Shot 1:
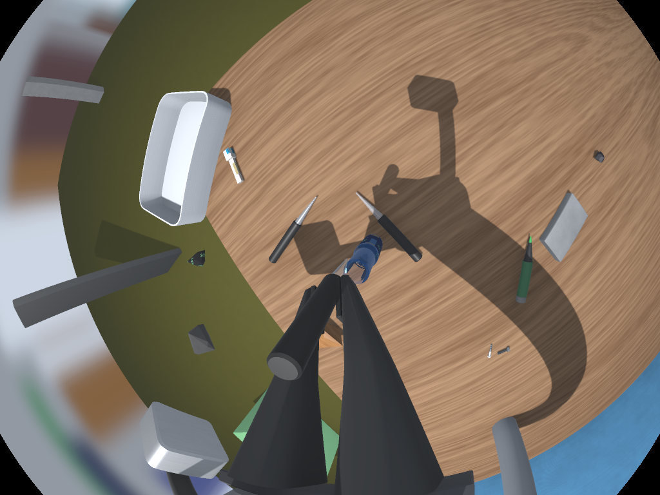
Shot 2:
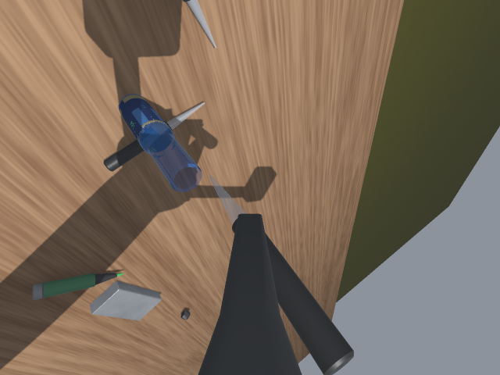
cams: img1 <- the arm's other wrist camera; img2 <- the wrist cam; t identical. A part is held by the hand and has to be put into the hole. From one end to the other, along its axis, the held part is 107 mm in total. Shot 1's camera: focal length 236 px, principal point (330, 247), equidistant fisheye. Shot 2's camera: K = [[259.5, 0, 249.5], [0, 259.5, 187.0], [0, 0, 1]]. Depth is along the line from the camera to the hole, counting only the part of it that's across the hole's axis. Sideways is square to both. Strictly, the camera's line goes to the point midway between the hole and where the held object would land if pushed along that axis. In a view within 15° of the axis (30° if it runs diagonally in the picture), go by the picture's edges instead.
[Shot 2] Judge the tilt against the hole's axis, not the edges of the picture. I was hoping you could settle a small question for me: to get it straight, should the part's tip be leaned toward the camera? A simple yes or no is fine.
Yes
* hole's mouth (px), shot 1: (356, 271)
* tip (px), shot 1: (347, 259)
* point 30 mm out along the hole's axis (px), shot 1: (347, 285)
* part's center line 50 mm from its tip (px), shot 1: (329, 290)
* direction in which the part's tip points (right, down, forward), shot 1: [0.24, -0.27, 0.93]
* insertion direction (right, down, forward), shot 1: [0.28, -0.19, 0.94]
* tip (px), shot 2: (210, 176)
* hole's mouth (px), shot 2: (186, 178)
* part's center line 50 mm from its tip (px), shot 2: (251, 236)
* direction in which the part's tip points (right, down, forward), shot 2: [-0.48, -0.57, 0.67]
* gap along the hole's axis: 6.4 mm
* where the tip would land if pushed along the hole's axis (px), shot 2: (205, 170)
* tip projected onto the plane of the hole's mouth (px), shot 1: (348, 257)
